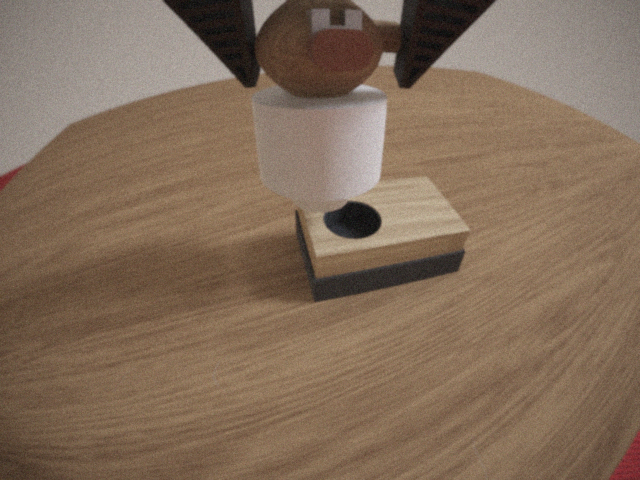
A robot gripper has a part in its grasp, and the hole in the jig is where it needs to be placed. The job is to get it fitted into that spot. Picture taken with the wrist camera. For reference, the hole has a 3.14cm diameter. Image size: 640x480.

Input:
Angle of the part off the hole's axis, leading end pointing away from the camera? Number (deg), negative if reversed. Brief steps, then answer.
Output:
If it were straight, the part would be seen about 54° from end-on
It's seen about 58° from end-on
Its tail end leans 58 - 54 = 4° away from the camera, so its leading end points toward the camera
Answer: -4

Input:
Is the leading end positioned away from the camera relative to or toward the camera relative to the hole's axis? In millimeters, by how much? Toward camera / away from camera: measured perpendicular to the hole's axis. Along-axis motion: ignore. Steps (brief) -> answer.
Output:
Leading end at (320, 196), hole at (352, 218)
Gap along the axis ≈ 18.1 mm
Pushed straight in, it lands at (320, 223)
Its miss has a component of 6.1 px toward the camera
Scale that way ≈ 1.17 px/mm
Offset = 6.1 / 1.17 = 5.2 mm
Answer: toward, 5.2 mm

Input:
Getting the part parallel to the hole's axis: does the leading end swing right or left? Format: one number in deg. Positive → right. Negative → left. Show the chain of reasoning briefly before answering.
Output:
Leading end at (320, 196)
50 mm back along its center line: (319, 100)
If it were straight, that would be at (320, 102)
The difference has a component of 1.2 px left
At about 2.33 px/mm, that's 1.2 / 2.33 = 0.5 mm
Its tail end leans asin(0.5 / 50) = 1° that way, so its leading end points right
Answer: -1
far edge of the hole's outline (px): (352, 201)
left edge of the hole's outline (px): (324, 217)
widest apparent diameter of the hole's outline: 55 px
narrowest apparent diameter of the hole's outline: 36 px
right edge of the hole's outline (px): (380, 219)
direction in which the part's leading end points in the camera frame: [0.01, 0.77, 0.64]
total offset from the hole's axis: 18.6 mm
